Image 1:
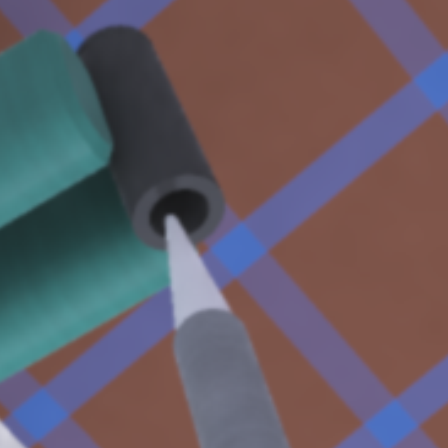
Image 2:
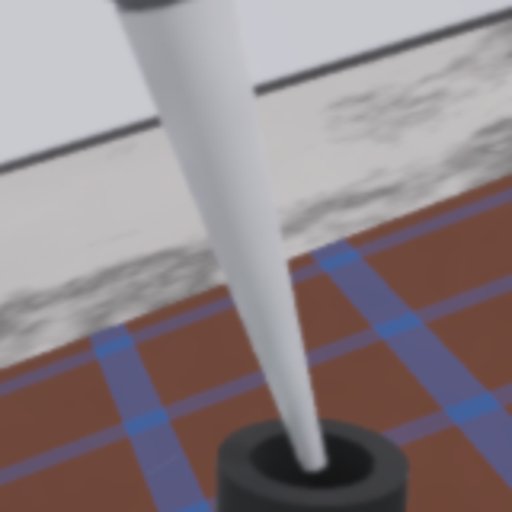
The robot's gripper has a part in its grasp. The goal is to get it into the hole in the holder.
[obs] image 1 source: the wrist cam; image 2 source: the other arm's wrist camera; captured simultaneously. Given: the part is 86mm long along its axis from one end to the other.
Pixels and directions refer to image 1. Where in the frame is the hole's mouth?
[179, 213]

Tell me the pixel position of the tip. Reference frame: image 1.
[170, 220]

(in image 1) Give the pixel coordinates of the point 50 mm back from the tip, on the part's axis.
[237, 425]

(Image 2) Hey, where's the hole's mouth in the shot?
[312, 459]

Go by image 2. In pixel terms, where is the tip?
[314, 464]

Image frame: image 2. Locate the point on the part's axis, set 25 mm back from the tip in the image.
[203, 94]

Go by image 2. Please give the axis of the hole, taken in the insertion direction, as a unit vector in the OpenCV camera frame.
[0.00, 0.94, 0.34]

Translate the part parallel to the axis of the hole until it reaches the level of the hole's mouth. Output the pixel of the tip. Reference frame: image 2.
[313, 469]

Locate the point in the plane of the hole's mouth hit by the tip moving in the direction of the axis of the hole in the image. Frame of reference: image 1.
[170, 218]

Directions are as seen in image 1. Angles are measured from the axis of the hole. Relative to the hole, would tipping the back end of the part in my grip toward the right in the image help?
Yes

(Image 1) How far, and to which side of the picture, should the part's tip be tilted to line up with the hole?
2° to the left

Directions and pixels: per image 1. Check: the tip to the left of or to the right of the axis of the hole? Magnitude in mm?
left, 1 mm

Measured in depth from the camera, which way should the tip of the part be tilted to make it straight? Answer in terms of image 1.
Toward the camera

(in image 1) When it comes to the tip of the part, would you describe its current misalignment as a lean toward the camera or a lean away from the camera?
Away
